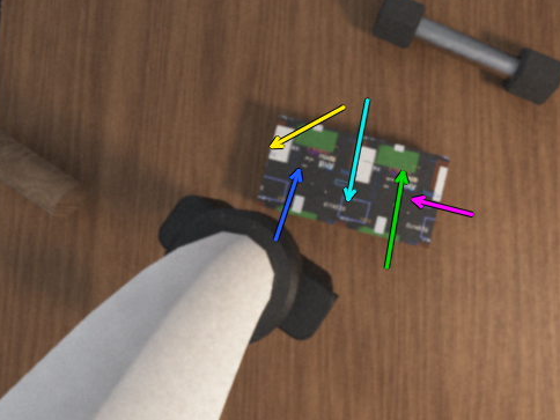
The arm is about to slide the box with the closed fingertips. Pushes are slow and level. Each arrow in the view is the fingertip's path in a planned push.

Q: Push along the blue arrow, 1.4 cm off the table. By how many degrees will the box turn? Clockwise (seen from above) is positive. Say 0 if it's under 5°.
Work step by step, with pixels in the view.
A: The push goes from [275, 239] to [298, 170].
In the view, it goes mostly up.
The center of mass is at [352, 182].
The push's line passes left of the center of mass.
Pushing up, left of the center of mass, turns it clockwise.
Answer: 25
